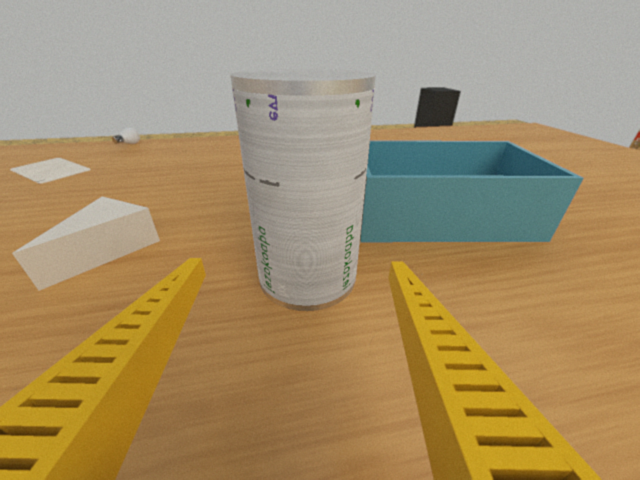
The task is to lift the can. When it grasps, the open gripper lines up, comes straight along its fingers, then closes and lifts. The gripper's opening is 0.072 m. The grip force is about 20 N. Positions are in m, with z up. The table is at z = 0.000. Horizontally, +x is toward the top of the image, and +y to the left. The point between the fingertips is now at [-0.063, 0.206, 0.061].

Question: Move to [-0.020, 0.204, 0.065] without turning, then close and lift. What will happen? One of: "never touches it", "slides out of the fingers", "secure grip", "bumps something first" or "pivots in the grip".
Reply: slides out of the fingers

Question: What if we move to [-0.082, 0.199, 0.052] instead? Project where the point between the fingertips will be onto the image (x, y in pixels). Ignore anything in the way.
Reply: [314, 322]

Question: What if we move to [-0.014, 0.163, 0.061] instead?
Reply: [383, 209]

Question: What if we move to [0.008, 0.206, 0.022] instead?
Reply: [305, 246]

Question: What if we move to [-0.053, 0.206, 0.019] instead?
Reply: [300, 321]
